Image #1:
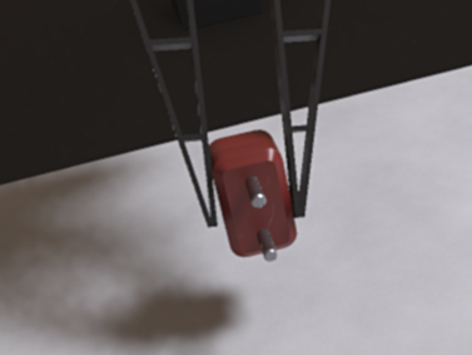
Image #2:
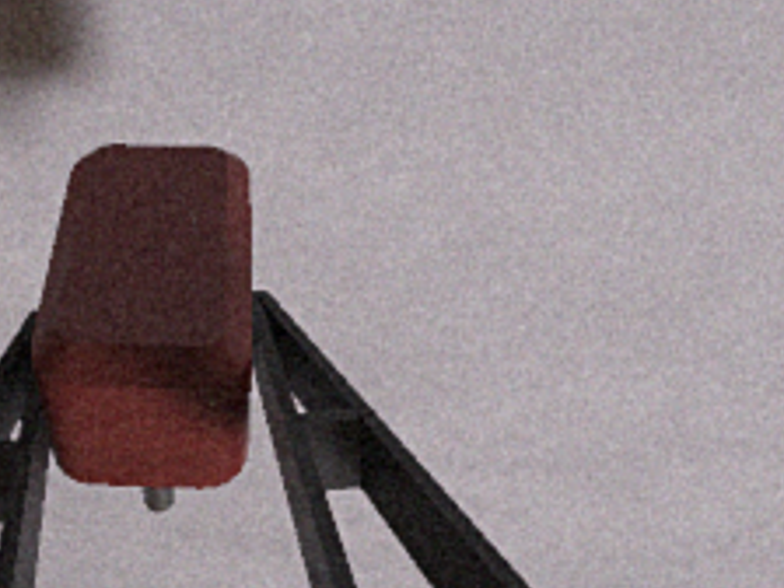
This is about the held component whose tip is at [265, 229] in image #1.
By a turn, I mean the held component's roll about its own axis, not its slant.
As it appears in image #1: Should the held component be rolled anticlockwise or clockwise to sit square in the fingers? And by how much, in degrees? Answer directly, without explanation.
Clockwise, 8°
